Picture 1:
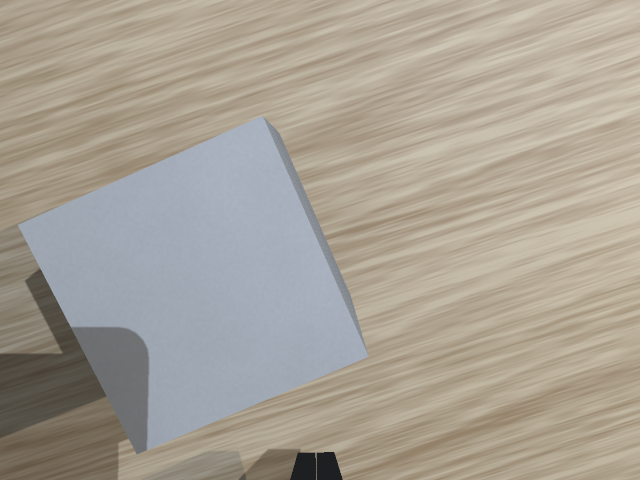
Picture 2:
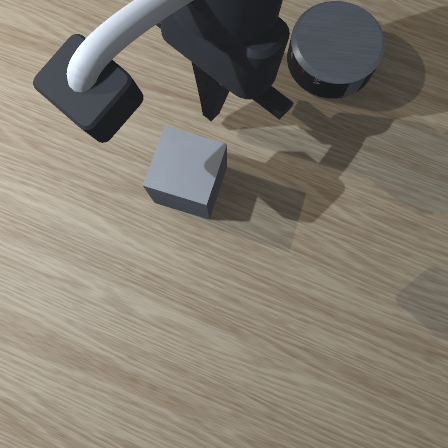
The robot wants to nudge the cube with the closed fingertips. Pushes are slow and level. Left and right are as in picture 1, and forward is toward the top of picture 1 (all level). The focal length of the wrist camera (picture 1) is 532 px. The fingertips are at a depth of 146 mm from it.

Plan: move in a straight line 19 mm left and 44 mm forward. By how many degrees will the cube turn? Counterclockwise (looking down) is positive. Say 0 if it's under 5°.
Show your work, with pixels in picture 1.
The push goes from (316, 467) to (244, 310).
In picture 1, it goes mostly up.
The center of mass is at (219, 267). Projected to the push's height, it's at (222, 264).
The push's line passes through the center of mass.
Pushing up, through the center of mass, slides it with almost no turn.
Answer: 0
